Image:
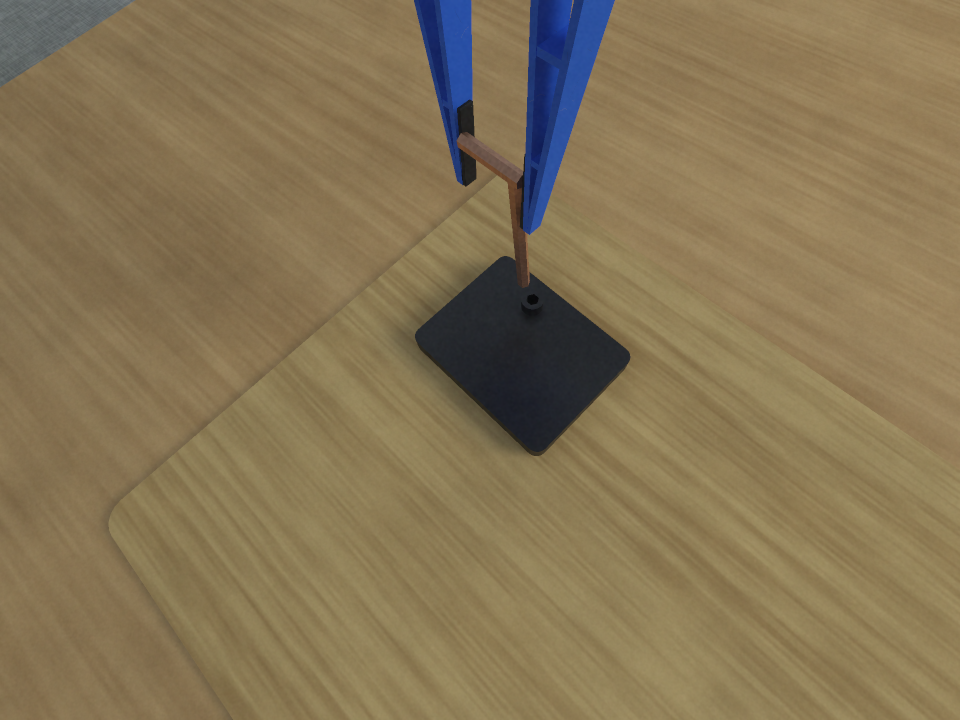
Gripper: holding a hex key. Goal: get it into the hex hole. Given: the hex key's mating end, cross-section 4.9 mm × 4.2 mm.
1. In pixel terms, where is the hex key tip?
[523, 282]
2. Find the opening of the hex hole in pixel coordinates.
[532, 299]
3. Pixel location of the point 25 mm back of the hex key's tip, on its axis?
[521, 248]
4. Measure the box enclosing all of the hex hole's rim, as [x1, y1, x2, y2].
[526, 294, 538, 304]
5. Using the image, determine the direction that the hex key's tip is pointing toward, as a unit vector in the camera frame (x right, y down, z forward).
[0.12, 0.34, 0.93]
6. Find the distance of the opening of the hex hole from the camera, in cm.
21.3 cm
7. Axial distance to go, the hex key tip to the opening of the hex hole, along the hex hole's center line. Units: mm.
15.4 mm
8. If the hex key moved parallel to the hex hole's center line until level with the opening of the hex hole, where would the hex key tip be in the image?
[523, 302]
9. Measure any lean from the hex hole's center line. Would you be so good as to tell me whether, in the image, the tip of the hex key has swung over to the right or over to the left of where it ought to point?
It has swung 3° over to the right.
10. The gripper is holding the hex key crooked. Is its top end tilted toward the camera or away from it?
toward
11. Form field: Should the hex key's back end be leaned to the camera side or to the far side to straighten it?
The back end should be leaned 3° to the far side.
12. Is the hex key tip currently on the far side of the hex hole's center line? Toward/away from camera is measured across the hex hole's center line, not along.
no
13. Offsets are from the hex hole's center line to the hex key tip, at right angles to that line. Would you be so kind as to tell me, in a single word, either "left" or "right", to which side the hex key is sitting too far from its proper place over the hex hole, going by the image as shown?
left
